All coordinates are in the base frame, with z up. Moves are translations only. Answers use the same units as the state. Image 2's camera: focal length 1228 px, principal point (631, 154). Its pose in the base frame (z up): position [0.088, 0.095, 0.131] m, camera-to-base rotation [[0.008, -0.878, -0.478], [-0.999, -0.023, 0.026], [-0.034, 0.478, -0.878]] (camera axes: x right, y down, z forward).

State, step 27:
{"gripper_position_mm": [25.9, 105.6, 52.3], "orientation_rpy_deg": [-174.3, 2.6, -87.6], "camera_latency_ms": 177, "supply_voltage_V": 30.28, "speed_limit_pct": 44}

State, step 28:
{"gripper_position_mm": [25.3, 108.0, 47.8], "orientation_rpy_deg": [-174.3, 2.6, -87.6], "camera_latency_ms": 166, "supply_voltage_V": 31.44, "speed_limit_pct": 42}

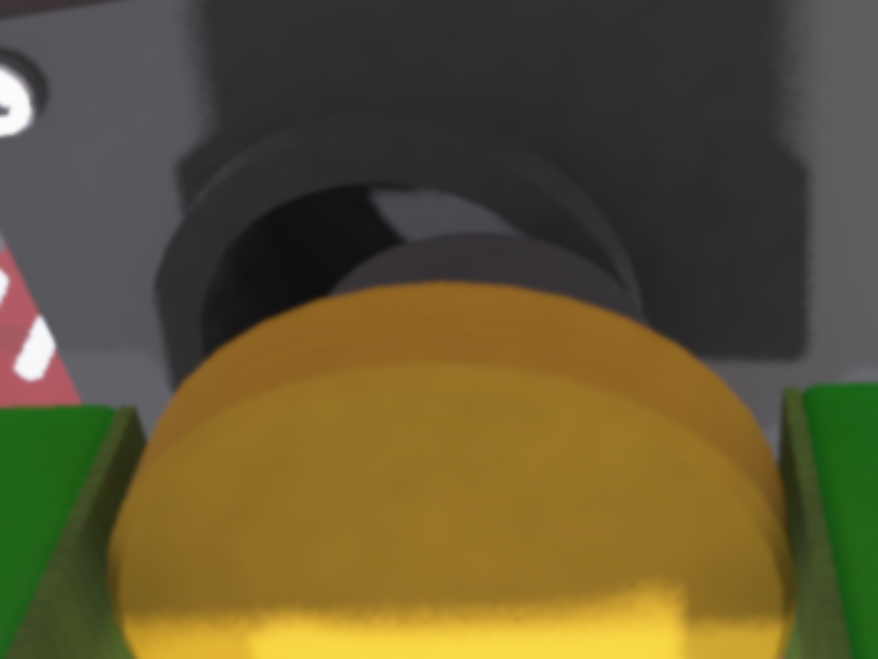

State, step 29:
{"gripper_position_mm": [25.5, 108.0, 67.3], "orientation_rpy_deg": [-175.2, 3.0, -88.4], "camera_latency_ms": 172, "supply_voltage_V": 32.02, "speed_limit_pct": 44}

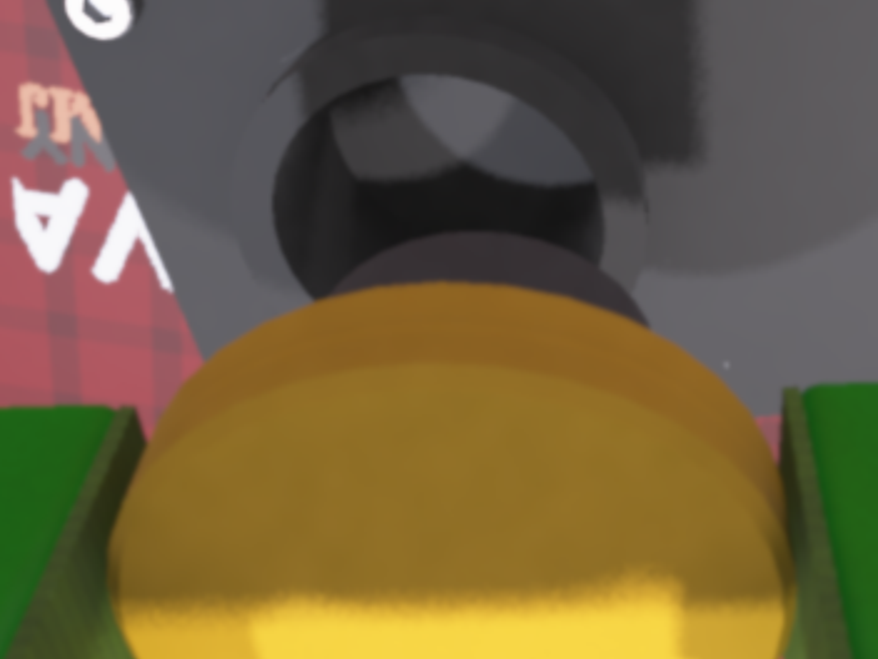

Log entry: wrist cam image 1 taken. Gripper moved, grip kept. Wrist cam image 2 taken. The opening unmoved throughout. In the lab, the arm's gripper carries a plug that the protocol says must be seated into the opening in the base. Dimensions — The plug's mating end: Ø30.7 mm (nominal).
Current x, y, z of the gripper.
[25.5, 108.0, 67.3]
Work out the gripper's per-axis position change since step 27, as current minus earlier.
[-0.4, 2.4, 15.0]
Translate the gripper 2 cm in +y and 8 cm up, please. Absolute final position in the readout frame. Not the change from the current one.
[25.5, 128.0, 147.3]
